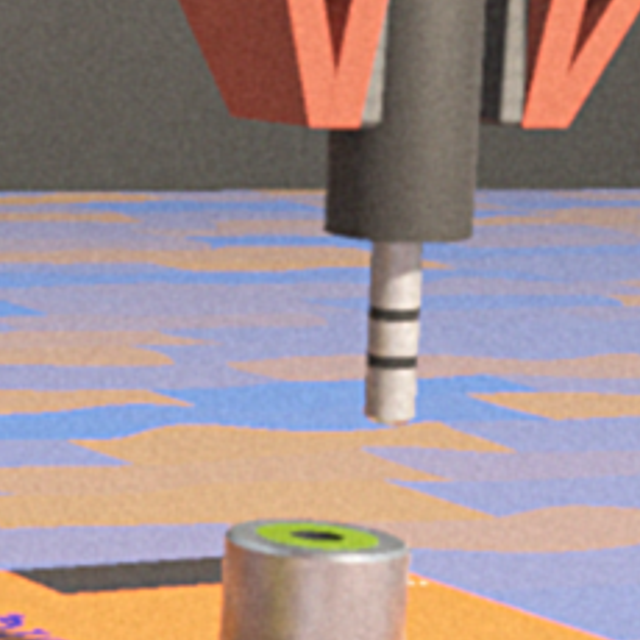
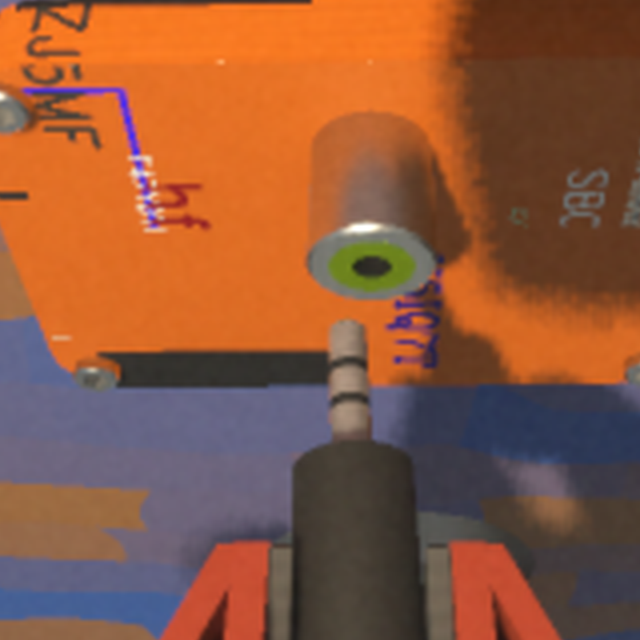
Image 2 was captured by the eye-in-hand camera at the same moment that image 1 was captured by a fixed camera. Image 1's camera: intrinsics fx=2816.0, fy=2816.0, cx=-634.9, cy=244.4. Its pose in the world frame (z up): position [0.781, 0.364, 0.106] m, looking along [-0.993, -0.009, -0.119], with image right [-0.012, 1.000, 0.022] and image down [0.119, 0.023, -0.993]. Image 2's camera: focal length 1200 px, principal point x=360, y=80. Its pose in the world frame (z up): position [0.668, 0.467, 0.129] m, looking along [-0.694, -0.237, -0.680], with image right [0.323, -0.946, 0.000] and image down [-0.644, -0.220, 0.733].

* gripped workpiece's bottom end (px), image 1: x=388, y=421
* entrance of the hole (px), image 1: x=317, y=536
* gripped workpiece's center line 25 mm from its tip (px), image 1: x=404, y=81
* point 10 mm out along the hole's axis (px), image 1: x=325, y=404
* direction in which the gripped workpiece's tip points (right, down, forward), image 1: [0.01, 0.99, 0.16]
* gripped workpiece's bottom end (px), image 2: x=347, y=326
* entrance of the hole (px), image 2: x=371, y=266
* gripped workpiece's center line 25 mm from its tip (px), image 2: x=358, y=602
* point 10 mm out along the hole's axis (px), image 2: x=372, y=355
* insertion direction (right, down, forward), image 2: [0.00, -0.73, 0.68]
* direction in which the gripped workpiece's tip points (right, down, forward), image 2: [-0.04, -0.71, 0.70]
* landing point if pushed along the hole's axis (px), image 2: x=347, y=242
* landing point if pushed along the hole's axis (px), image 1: x=380, y=547
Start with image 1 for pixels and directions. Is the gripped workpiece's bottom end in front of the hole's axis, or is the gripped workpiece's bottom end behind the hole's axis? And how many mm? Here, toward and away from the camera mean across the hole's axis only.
in front, 2 mm
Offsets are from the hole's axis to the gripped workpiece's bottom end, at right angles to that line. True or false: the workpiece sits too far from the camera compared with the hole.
False
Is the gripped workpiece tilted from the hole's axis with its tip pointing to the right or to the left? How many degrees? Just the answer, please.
right, 1°
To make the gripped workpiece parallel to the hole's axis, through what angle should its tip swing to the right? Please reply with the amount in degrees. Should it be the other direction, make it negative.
-1
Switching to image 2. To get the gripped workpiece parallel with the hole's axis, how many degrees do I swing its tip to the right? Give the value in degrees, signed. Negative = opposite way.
2
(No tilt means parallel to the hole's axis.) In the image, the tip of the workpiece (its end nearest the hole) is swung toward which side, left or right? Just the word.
left
